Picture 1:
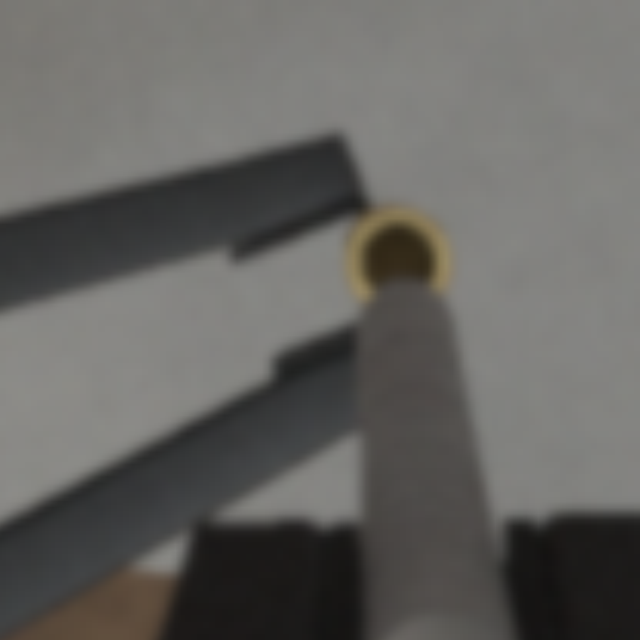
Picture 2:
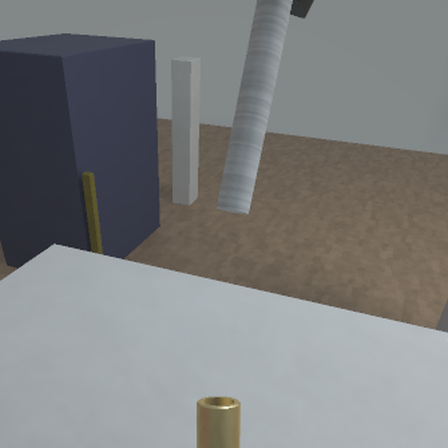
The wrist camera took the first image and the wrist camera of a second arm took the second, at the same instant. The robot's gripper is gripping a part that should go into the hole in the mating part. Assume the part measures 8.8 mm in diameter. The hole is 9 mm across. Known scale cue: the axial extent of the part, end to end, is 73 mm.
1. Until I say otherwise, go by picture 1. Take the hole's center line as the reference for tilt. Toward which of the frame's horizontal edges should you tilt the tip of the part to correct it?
Toward the bottom edge
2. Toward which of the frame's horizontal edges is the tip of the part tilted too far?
Toward the top edge
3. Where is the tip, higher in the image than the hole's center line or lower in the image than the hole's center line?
lower
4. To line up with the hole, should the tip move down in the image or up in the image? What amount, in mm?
up, 4.2 mm
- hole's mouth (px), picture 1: (398, 261)
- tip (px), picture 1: (405, 328)
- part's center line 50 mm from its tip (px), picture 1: (427, 538)
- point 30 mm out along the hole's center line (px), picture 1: (406, 271)
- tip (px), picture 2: (232, 211)
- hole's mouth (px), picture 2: (218, 401)
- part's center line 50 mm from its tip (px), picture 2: (272, 10)
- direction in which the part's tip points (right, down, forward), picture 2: [-0.19, 0.97, 0.16]
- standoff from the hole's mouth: 52.7 mm
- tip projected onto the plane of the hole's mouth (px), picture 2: (231, 403)
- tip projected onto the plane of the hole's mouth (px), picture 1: (391, 299)
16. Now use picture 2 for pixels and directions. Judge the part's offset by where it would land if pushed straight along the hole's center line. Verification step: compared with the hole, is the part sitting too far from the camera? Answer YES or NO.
NO
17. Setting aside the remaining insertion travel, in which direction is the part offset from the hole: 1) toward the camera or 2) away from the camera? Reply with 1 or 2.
1
